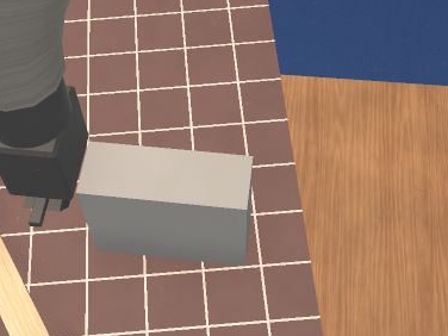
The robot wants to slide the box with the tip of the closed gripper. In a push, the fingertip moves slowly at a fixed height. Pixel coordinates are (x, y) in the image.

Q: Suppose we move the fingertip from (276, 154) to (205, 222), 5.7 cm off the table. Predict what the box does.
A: It slides, and turns clockwise by about 35° (seen from above).
